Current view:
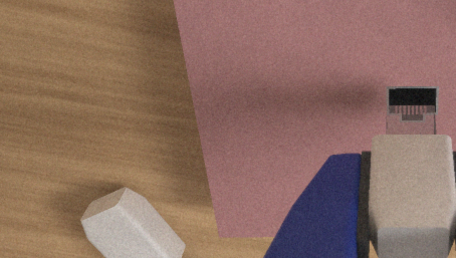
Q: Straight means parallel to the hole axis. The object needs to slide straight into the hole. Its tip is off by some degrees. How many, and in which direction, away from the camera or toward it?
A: 7 degrees, toward the camera.

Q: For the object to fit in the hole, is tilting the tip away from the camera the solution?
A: Yes

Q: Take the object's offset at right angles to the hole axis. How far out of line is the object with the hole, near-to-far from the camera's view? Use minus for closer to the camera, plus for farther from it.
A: -1.5 mm

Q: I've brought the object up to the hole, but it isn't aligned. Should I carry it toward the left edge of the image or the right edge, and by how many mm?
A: The right edge, 0.6 mm

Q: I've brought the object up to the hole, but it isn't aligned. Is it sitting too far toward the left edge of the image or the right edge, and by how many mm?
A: The left edge, 0.6 mm

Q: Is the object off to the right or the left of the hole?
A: It's off to the left.
